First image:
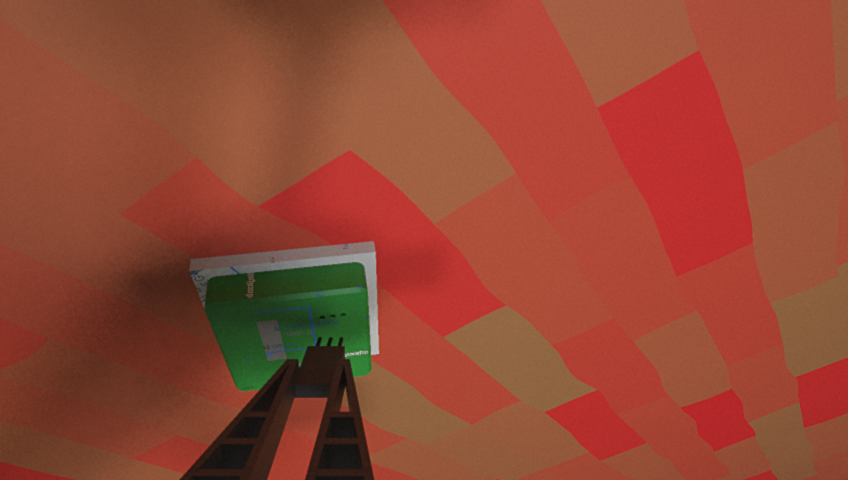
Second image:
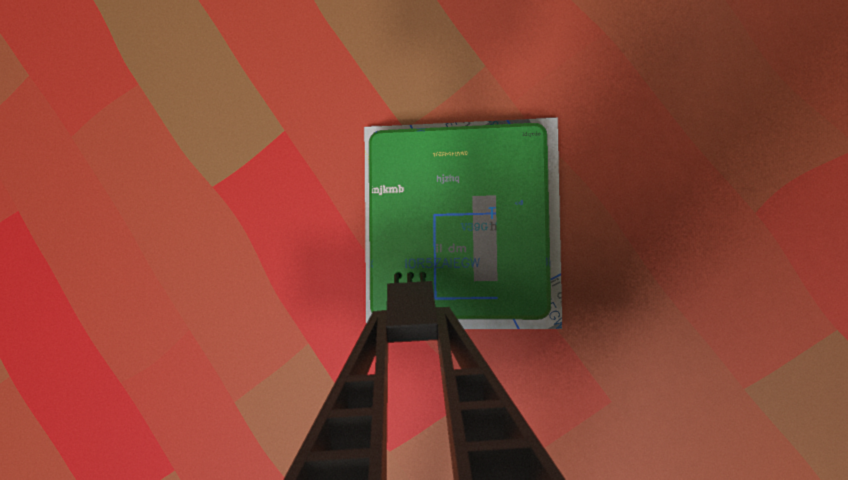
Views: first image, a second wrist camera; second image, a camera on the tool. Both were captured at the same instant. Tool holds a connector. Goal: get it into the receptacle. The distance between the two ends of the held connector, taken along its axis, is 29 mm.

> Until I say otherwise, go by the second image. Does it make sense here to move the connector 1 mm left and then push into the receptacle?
No. Swing the connector's tail end 10° left and 26° up in the image, pivoting on its tip. Then make that move, and push it straight in.
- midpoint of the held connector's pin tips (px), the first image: (330, 338)
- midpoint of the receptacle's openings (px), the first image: (332, 316)
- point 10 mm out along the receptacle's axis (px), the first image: (334, 341)
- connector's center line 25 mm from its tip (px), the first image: (317, 383)
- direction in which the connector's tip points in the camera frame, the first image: [0.00, -0.35, 0.94]
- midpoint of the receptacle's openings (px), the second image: (410, 275)
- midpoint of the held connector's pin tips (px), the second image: (409, 274)
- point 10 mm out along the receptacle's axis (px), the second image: (404, 276)
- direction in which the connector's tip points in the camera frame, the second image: [-0.05, -0.41, 0.91]
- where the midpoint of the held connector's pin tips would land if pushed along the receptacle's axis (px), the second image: (414, 274)
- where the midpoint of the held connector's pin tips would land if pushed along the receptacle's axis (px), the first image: (329, 317)
